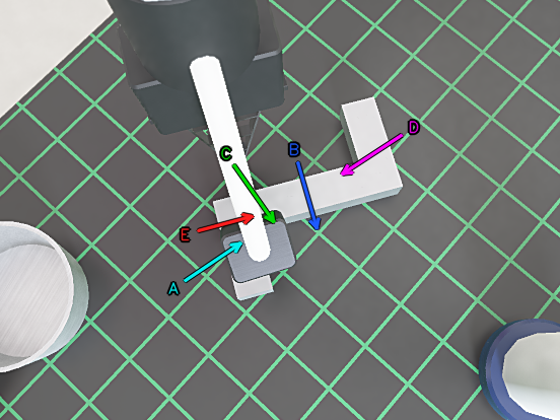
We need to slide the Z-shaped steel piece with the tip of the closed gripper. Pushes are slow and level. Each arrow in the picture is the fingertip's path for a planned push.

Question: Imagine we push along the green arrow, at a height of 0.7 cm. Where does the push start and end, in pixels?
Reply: From (234, 165) to (273, 221)

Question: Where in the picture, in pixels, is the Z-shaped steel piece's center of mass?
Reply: (307, 197)

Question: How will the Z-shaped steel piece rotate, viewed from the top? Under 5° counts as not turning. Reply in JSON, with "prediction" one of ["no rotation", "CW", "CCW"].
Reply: {"prediction": "CCW"}
